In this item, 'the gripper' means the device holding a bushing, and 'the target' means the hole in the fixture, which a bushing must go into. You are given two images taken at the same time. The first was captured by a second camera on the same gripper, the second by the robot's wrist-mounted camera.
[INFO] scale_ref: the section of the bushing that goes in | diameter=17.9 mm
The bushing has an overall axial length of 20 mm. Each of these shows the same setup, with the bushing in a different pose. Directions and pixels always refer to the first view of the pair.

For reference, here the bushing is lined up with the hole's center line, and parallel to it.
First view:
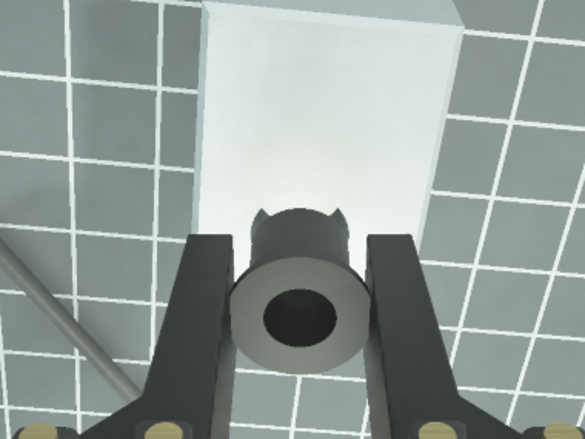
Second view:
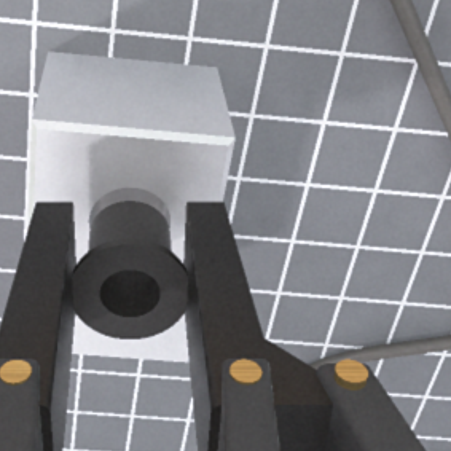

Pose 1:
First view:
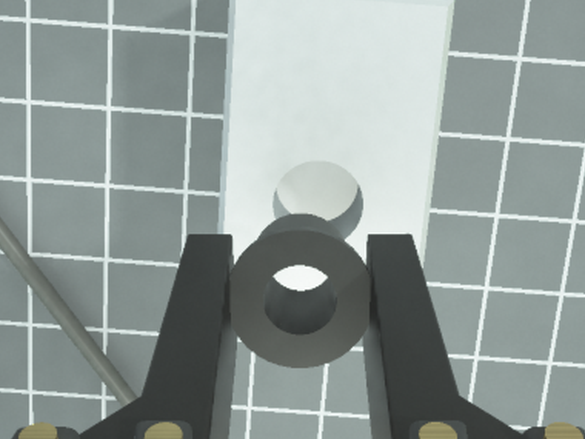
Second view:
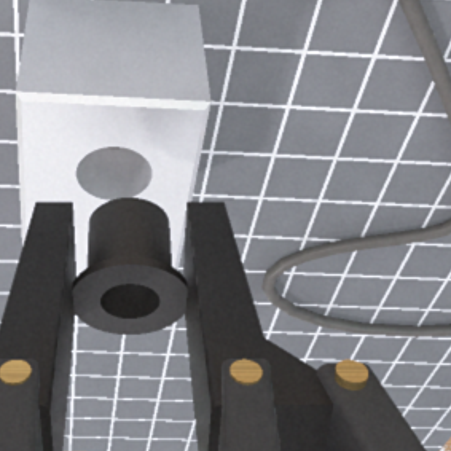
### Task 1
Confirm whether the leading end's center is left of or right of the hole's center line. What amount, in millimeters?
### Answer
Left, 3.6 mm

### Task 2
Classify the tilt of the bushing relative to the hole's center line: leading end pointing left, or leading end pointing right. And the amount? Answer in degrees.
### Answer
Right, 0.1 deg
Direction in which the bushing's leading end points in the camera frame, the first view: [0.01, -0.28, 0.96]
